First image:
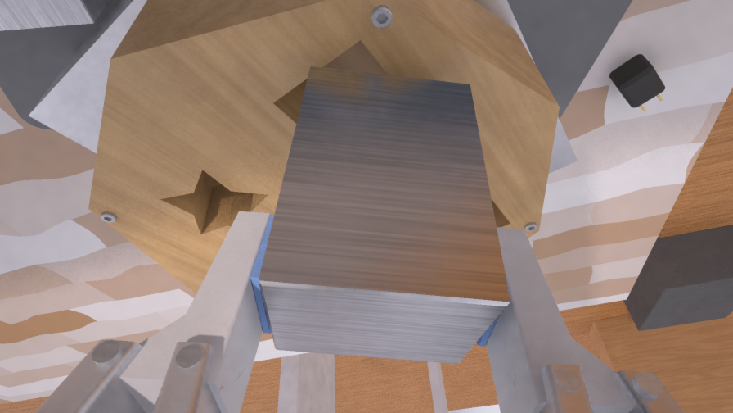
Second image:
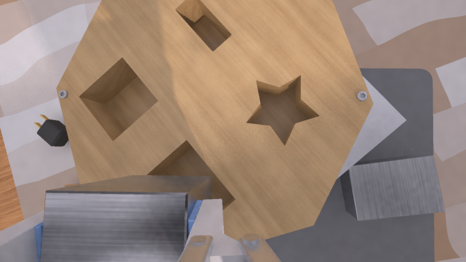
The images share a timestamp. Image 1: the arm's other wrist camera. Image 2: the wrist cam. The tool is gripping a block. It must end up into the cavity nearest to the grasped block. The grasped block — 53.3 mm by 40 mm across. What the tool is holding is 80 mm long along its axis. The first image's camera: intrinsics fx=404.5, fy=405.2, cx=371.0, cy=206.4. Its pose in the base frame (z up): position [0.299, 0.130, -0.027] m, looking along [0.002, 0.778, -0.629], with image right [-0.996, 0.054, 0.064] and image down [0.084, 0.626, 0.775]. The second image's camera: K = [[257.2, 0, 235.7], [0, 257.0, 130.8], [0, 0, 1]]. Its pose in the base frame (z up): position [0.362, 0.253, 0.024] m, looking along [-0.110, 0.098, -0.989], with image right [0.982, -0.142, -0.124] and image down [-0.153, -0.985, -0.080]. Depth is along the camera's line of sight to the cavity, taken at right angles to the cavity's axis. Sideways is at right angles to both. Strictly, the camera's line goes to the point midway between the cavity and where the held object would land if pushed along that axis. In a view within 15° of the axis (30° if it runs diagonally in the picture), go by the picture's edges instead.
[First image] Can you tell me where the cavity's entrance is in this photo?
(359, 121)

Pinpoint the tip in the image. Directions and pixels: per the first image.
(383, 121)

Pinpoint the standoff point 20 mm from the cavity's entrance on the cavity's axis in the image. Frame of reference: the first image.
(362, 155)

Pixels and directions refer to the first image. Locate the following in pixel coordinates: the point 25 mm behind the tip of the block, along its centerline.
(381, 170)

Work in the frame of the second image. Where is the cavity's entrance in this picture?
(188, 188)

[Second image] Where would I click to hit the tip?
(171, 205)

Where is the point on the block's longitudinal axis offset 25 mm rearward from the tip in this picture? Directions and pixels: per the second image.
(160, 214)

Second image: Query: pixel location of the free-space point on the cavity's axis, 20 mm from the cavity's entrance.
(179, 192)

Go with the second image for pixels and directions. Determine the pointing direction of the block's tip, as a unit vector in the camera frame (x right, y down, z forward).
[0.02, 0.10, 1.00]

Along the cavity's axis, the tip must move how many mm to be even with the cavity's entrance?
12 mm

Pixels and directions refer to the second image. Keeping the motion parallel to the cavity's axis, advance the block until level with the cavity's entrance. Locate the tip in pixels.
(178, 202)

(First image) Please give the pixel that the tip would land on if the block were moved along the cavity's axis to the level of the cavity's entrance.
(381, 100)

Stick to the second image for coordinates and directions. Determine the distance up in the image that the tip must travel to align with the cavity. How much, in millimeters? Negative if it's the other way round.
6

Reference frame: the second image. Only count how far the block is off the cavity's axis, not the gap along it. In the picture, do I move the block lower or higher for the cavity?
Move it higher in the picture.

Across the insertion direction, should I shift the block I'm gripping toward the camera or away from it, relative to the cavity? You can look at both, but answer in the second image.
I should shift it toward the camera.

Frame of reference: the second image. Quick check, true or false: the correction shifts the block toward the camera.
True

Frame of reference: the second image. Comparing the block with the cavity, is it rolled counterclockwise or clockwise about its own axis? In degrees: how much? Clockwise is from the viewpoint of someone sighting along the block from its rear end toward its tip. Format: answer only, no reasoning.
counterclockwise, 48.7°

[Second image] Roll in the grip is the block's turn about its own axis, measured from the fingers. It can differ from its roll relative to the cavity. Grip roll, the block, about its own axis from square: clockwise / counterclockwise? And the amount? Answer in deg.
clockwise, 3.2°

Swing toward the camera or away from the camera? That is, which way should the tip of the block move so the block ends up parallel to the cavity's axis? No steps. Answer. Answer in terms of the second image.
toward

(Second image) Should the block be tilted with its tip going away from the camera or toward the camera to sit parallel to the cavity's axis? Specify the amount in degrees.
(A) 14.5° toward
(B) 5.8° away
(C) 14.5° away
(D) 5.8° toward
D
